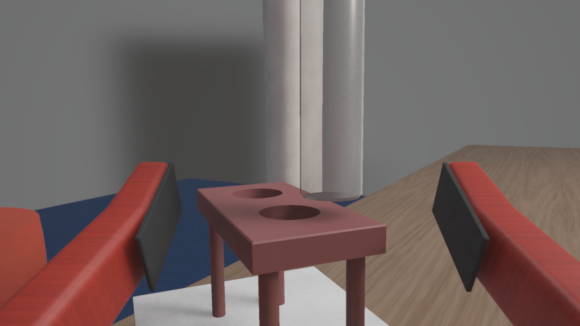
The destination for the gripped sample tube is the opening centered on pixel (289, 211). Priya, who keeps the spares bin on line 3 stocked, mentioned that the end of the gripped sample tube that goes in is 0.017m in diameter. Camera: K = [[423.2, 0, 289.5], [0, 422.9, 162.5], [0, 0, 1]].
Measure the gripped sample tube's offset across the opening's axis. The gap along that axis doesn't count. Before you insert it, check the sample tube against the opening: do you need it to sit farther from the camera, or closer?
Farther

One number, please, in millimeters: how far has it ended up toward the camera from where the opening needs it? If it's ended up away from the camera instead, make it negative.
+3.0 mm

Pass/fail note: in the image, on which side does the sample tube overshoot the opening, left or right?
Right

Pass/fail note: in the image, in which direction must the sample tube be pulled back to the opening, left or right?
Left

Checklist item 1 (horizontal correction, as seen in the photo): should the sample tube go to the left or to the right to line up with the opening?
Left

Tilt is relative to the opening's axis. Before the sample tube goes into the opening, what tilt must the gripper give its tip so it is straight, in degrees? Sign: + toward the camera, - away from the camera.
-2°
